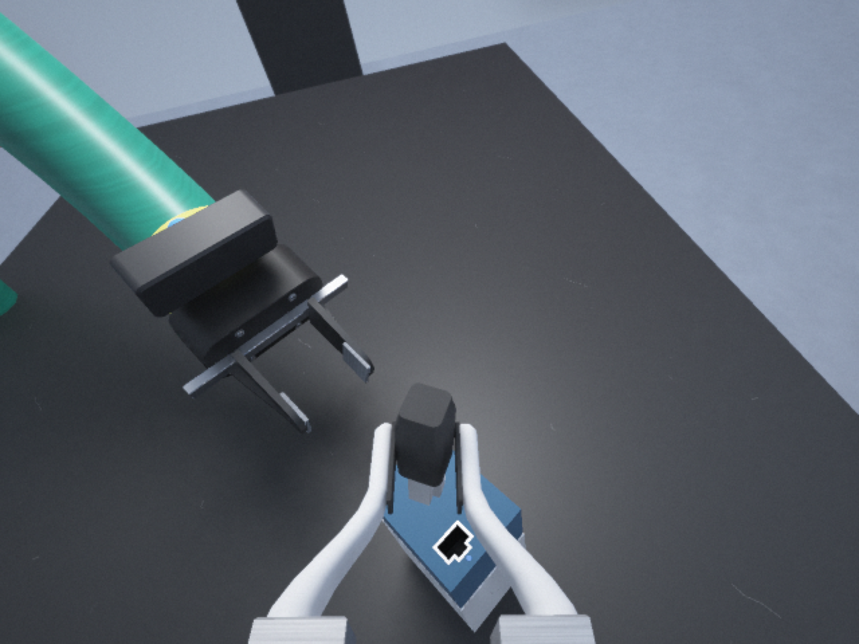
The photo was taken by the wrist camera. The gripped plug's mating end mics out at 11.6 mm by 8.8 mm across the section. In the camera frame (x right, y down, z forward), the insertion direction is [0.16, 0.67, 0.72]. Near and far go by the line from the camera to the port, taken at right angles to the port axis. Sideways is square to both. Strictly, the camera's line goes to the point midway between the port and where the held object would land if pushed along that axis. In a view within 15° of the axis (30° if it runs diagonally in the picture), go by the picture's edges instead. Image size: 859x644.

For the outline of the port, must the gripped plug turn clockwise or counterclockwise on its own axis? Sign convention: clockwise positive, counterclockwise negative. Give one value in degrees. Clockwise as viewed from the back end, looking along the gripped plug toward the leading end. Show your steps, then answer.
Across its leading end, its midline runs from (412, 480) to (439, 489)
Matched to the port, that would run from (416, 475) to (435, 495)
So it's rolled about 27° counterclockwise
Answer: 27

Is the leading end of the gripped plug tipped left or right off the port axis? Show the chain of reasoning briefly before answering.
Leading end at (425, 485)
30 mm back along its center line: (425, 433)
If it were straight, that would be at (404, 438)
The difference has a component of 21.3 px right
At about 3.85 px/mm, that's 21.3 / 3.85 = 5.5 mm
Its back end leans asin(5.5 / 30) = 11° that way, so its leading end points left
Answer: left

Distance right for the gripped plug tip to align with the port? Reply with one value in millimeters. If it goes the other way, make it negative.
0.7

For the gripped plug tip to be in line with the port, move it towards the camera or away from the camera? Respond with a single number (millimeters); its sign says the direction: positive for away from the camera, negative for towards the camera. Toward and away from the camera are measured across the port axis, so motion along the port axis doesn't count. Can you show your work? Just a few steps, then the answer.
Leading end at (425, 485), port at (453, 541)
Gap along the axis ≈ 50.9 mm
Pushed straight in, it lands at (449, 537)
Its miss has a component of 6.1 px away from the camera
Scale that way ≈ 2.65 px/mm
Offset = 6.1 / 2.65 = 2.3 mm
Answer: -2.3
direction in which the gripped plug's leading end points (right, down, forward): [-0.02, 0.72, 0.70]
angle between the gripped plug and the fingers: 90 degrees
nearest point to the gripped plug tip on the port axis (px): (430, 490)
